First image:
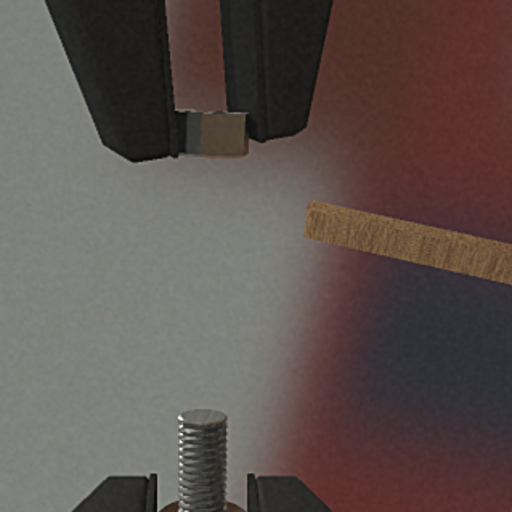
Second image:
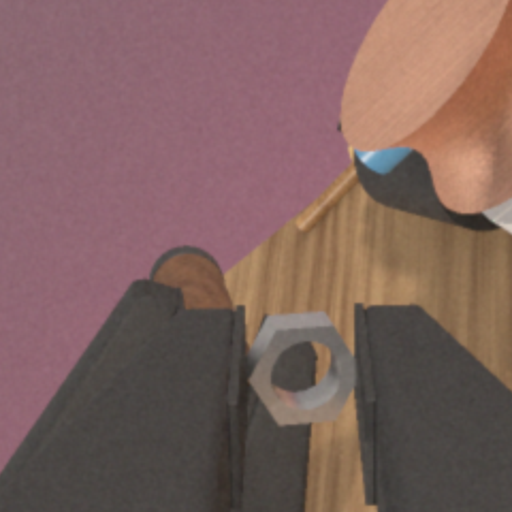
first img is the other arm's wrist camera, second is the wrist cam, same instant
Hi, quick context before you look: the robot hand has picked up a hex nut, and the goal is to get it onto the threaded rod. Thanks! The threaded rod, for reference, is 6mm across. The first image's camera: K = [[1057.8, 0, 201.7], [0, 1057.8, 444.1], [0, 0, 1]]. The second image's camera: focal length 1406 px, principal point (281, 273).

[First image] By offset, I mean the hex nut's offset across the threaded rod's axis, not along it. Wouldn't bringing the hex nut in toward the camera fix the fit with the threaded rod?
Yes
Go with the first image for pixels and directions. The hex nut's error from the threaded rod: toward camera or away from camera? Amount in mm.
Away from camera, 15.0 mm.
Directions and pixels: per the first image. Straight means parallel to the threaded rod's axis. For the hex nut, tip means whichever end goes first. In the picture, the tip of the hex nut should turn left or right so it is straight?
right
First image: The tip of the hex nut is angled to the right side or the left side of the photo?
It is angled to the left side.
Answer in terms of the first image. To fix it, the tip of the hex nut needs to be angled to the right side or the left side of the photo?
It needs to be angled to the right side.
